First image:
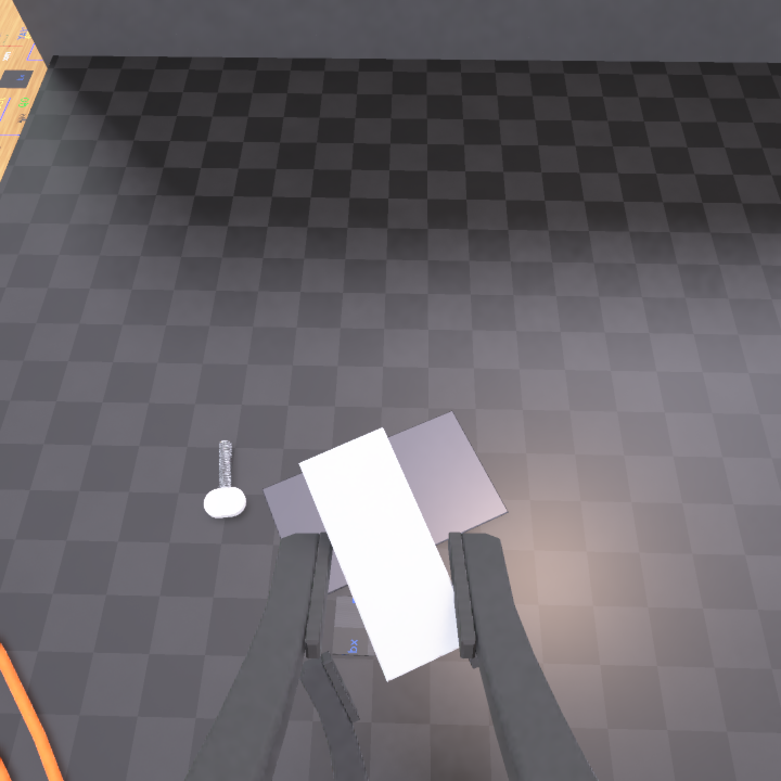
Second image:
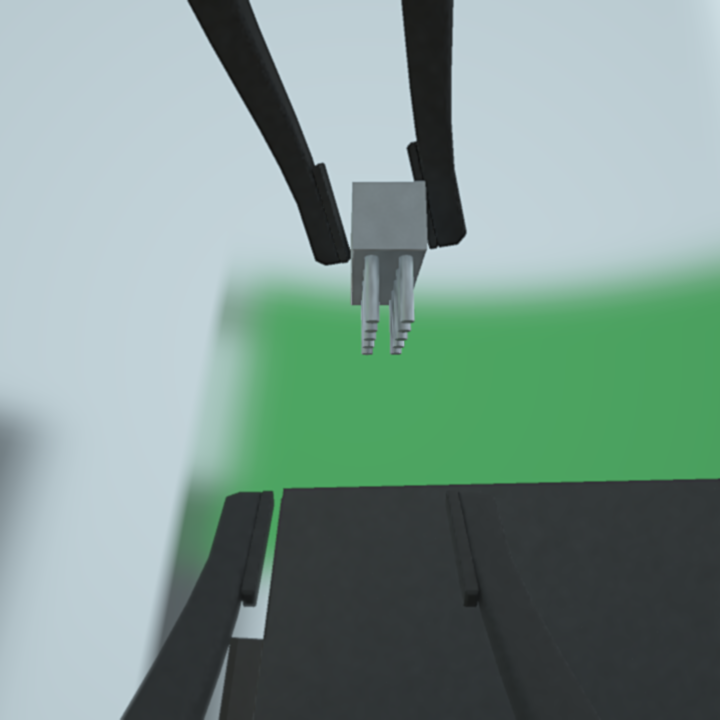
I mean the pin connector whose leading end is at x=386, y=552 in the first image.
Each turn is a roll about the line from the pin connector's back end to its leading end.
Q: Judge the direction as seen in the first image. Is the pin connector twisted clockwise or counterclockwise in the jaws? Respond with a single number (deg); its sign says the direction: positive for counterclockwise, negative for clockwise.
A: 24
